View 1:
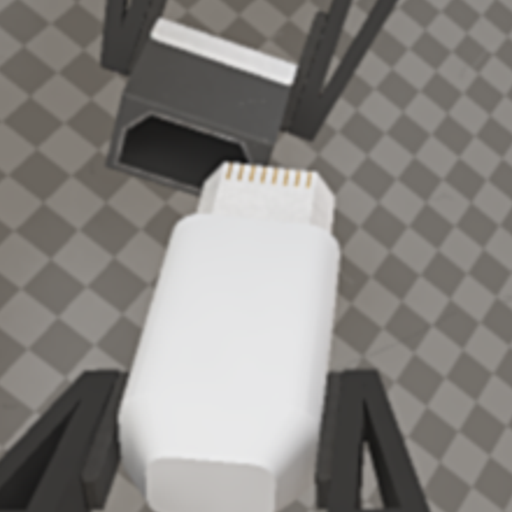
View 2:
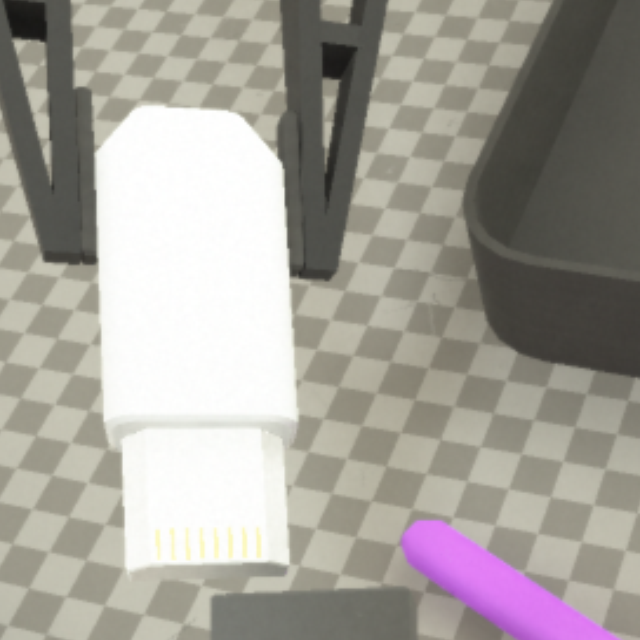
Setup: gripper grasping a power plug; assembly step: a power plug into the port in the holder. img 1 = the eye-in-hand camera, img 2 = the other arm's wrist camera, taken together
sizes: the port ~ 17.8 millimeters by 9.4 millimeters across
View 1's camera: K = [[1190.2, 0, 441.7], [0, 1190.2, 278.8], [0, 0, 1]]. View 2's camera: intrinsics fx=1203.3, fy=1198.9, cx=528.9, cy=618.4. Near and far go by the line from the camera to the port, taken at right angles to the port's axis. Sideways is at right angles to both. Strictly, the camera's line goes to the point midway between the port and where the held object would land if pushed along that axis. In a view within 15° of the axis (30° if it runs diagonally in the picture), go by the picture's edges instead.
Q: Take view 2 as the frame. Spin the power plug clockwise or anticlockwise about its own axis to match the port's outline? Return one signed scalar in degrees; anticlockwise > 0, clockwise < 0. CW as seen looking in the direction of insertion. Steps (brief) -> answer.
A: Across its leading end, its midline runs from (127, 574) to (289, 569)
Matched to the port, that would run from (130, 577) to (288, 565)
So it's rolled about 14° anticlockwise
Answer: -14

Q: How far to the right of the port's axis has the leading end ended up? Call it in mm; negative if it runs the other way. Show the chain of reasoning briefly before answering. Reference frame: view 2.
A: Leading end at (209, 571), port at (318, 598)
Gap along the axis ≈ 3.5 mm
Pushed straight in, it lands at (210, 602)
Its miss has a component of 108.9 px to the left
Scale that way ≈ 9.26 px/mm
Offset = 108.9 / 9.26 = 11.8 mm
Answer: -11.8

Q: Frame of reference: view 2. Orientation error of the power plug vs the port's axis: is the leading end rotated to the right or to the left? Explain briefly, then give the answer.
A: Leading end at (209, 571)
50 mm back along its center line: (189, 150)
If it were straight, that would be at (204, 149)
The difference has a component of 15.4 px to the left
At about 8.93 px/mm, that's 15.4 / 8.93 = 1.7 mm
Its rear end leans asin(1.7 / 50) = 2° that way, so its leading end points to the right
Answer: Right
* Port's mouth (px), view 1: (188, 156)
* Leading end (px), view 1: (269, 194)
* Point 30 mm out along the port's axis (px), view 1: (136, 294)
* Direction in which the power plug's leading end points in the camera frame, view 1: [0.00, -0.63, 0.78]
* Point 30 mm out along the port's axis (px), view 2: (312, 340)
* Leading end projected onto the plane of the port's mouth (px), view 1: (273, 180)
